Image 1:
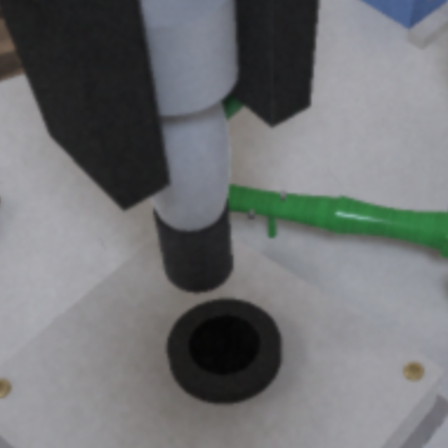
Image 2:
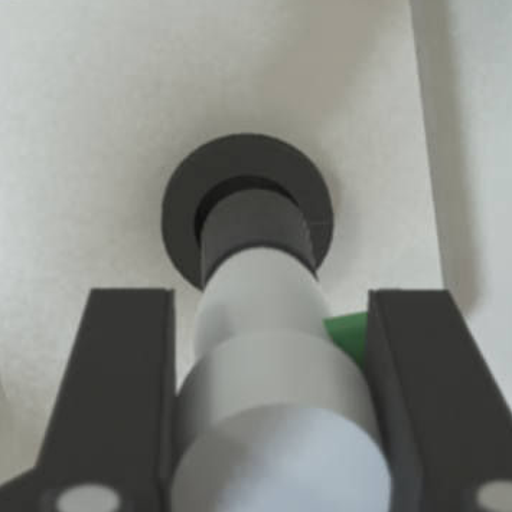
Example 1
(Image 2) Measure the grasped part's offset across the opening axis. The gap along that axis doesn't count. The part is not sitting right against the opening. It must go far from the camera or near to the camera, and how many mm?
Far from the camera, by 7 mm.
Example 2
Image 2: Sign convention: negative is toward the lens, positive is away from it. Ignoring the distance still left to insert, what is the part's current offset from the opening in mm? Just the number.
-7
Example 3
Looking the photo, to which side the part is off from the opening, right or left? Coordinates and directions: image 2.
Right
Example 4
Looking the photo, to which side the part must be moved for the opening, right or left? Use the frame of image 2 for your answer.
Left
